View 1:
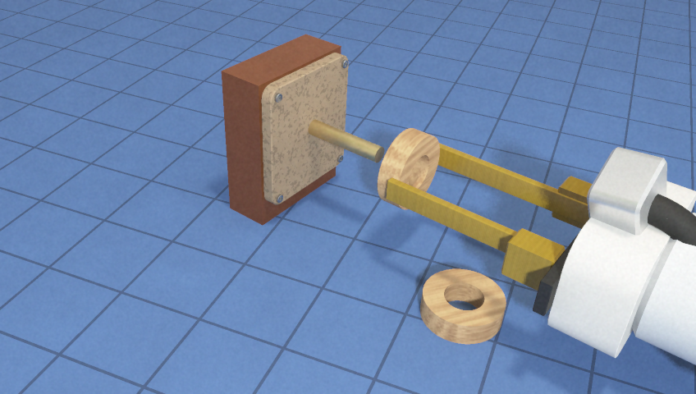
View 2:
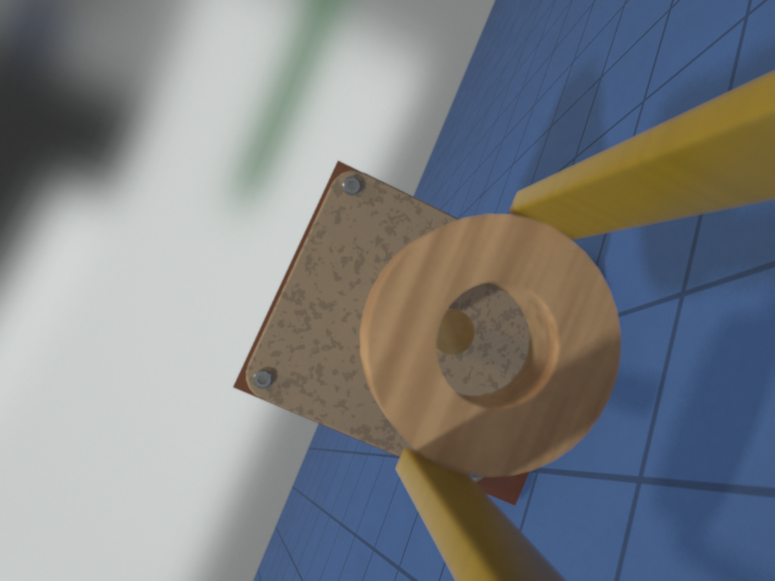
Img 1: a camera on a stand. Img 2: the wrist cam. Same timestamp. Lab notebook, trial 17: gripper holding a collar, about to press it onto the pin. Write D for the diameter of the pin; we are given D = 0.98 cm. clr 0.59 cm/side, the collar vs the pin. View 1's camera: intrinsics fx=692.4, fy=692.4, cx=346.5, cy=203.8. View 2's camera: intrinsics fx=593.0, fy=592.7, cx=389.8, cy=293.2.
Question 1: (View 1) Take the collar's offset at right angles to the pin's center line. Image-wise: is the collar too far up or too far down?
Too far down
